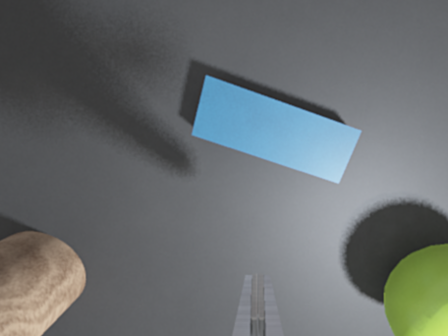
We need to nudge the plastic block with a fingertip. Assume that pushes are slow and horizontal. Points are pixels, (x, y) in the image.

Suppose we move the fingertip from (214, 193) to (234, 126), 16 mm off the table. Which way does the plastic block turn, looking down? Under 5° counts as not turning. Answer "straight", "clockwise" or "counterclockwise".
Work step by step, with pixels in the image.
In the image, it goes mostly up.
The center of mass is at (275, 131).
The push's line passes left of the center of mass.
Pushing up, left of the center of mass, turns it clockwise.
Answer: clockwise
